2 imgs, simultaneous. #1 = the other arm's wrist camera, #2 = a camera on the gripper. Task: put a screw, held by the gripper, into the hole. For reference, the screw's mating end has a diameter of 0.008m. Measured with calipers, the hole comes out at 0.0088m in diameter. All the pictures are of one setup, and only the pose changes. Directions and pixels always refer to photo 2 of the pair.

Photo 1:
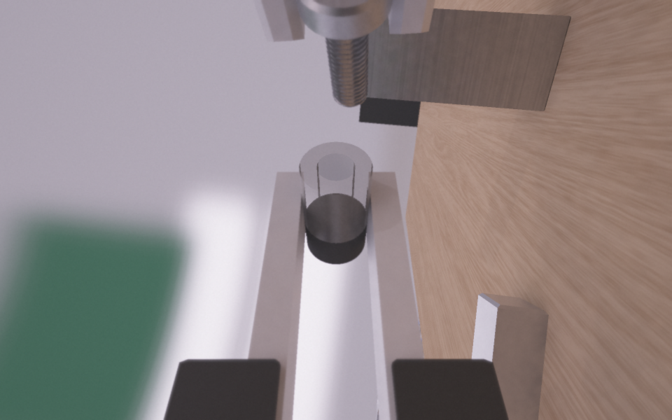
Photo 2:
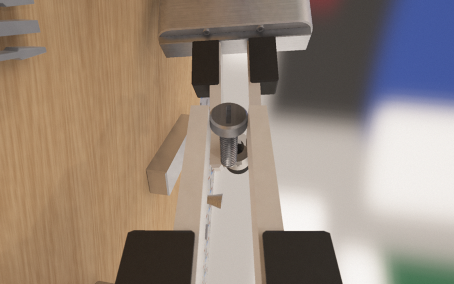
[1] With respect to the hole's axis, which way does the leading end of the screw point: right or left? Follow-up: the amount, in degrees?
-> left, 7°
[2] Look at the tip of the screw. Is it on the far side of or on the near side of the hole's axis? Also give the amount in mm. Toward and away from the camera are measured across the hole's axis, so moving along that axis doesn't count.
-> near side, 11 mm
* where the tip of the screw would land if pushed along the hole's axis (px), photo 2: (230, 167)
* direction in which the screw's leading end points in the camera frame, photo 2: [0.00, 0.65, 0.76]

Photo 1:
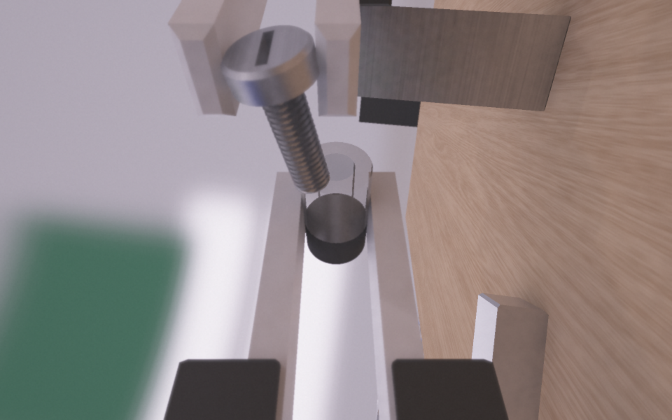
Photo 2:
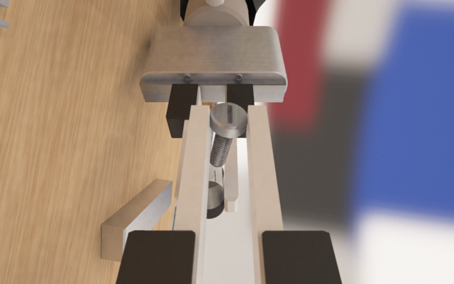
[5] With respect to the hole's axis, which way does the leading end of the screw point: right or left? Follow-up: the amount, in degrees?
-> left, 11°
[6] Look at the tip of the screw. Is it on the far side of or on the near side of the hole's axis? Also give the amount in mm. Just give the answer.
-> far side, 5 mm
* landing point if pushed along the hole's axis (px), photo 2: (217, 163)
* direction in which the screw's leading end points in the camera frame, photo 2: [-0.19, 0.65, 0.74]

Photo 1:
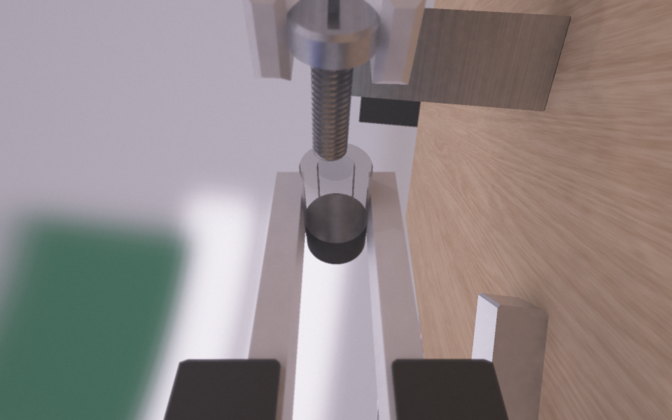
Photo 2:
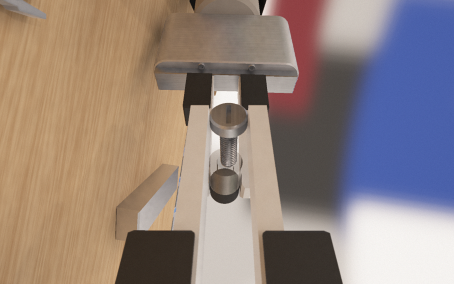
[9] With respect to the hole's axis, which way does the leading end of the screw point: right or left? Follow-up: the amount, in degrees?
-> right, 2°
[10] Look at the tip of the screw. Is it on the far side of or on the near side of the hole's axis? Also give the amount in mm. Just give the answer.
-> near side, 2 mm
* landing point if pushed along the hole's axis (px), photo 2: (228, 165)
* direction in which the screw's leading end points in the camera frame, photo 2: [0.00, 0.65, 0.76]
